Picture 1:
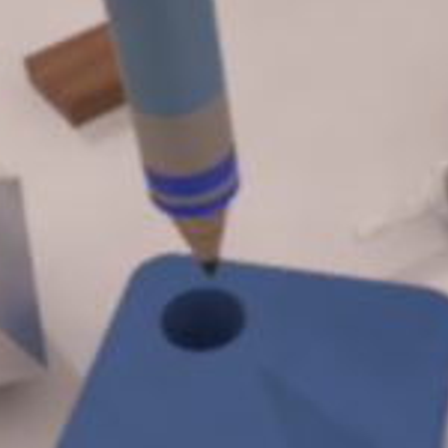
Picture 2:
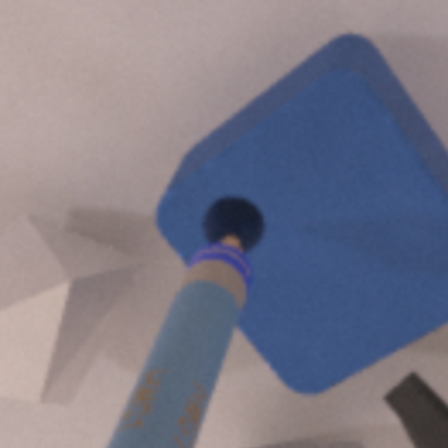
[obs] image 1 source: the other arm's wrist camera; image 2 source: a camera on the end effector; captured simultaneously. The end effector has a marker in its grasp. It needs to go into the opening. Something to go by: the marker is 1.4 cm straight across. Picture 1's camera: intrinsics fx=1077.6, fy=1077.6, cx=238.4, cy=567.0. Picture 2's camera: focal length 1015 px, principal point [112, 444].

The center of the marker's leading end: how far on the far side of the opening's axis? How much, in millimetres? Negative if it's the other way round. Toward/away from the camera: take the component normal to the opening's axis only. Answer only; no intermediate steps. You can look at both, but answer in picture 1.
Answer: -0.6
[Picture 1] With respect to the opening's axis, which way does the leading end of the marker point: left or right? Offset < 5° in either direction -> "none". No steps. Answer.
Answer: none
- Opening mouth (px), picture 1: [202, 319]
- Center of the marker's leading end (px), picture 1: [211, 273]
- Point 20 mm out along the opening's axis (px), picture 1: [190, 228]
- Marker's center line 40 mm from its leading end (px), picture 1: [168, 48]
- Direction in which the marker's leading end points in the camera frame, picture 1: [0.12, 0.51, 0.85]
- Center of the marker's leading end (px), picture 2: [234, 237]
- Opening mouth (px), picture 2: [233, 226]
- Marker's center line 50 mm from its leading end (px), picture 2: [190, 349]
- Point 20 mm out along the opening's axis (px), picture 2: [220, 260]
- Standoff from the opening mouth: 10.8 mm
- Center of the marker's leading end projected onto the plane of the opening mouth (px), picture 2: [240, 220]
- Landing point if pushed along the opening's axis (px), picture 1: [216, 319]
